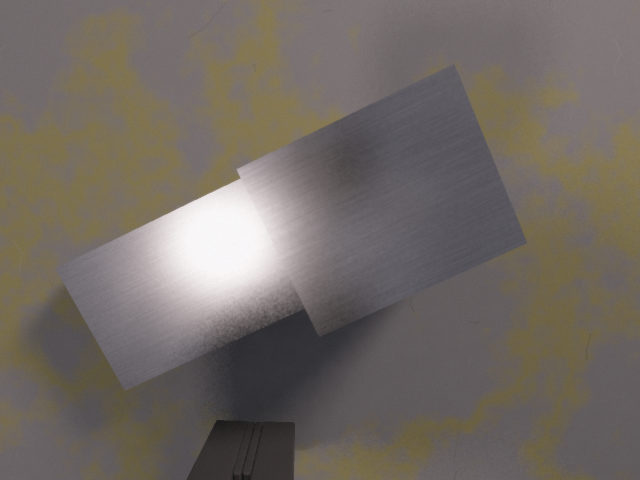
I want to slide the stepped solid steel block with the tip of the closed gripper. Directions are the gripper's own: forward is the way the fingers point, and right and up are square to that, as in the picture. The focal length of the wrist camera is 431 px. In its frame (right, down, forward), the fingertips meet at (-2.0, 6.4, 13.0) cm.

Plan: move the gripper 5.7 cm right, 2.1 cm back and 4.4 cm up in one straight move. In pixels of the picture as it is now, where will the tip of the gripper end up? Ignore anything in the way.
(478, 345)

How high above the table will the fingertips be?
3.4 cm

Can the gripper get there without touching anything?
Yes
